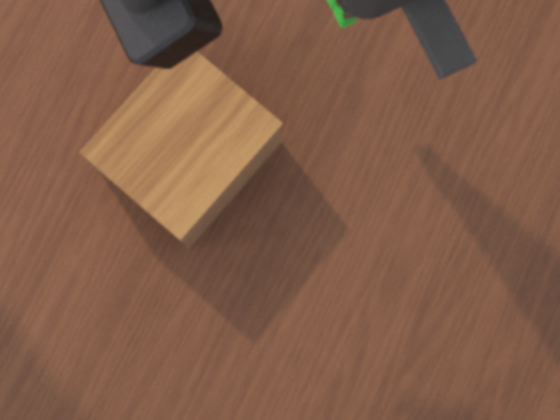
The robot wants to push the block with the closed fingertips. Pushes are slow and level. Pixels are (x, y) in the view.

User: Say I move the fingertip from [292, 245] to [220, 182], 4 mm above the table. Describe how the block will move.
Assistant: It slides along with almost no turn.
